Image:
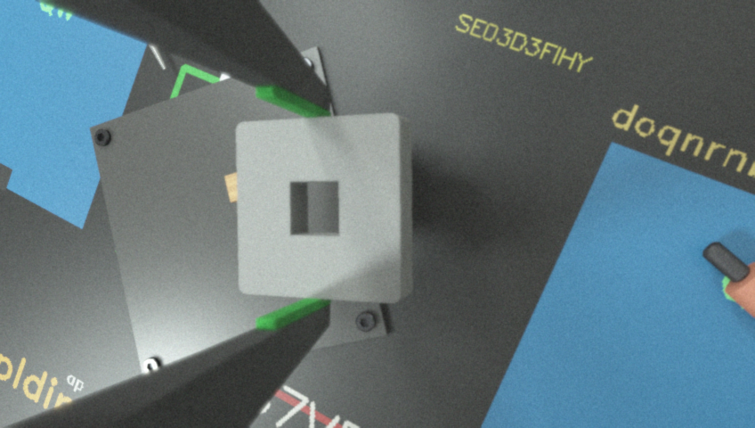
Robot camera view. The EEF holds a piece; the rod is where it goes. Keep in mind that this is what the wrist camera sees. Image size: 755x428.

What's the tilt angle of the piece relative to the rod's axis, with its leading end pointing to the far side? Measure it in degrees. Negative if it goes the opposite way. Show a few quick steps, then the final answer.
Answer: Leading end at (330, 207)
10 mm back along its center line: (313, 208)
If it were straight, that would be at (316, 207)
The difference has a component of 2.9 px to the far side
At about 3.75 px/mm, that's 2.9 / 3.75 = 0.8 mm
Its back end leans asin(0.8 / 10) = 5° that way, so its leading end points to the near side
Answer: -5
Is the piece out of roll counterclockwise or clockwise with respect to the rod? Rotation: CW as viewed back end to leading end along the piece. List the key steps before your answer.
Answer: Across its leading end, its midline runs from (329, 121) to (332, 291)
Matched to the rod, that would run from (311, 125) to (351, 290)
So it's rolled about 14° clockwise
Answer: clockwise
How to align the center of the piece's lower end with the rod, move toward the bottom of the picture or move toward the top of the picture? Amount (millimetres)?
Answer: 5.1 mm up
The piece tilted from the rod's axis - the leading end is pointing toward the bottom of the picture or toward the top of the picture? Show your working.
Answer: Leading end at (330, 207)
10 mm back along its center line: (313, 208)
If it were straight, that would be at (316, 207)
The difference has a component of 1.3 px toward the bottom of the picture
At about 4.03 px/mm, that's 1.3 / 4.03 = 0.3 mm
Its back end leans asin(0.3 / 10) = 2° that way, so its leading end points toward the top of the picture
Answer: up
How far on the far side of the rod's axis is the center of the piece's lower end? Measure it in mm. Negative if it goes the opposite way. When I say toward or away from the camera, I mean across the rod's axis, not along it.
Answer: -33.5
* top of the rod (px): (239, 185)
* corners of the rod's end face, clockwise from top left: (224, 176), (247, 169), (254, 195), (230, 202)
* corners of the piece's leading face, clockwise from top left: (256, 126), (411, 117), (413, 296), (259, 287)
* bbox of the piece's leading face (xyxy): [256, 117, 413, 296]
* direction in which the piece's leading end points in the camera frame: [0.35, -0.04, 0.93]
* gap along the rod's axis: 10.7 mm
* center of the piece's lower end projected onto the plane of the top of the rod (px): (344, 207)
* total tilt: 5°
